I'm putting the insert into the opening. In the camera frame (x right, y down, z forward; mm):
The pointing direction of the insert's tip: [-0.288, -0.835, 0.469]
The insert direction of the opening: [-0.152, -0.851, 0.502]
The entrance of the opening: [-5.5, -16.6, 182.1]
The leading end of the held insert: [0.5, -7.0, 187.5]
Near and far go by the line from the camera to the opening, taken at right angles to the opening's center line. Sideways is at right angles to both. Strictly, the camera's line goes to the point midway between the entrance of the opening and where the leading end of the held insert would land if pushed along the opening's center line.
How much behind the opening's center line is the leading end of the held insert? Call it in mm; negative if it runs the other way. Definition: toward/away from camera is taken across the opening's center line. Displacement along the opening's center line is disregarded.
10
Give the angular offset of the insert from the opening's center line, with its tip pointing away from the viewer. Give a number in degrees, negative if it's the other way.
-2
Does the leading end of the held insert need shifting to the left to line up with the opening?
yes
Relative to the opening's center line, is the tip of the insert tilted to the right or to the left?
left
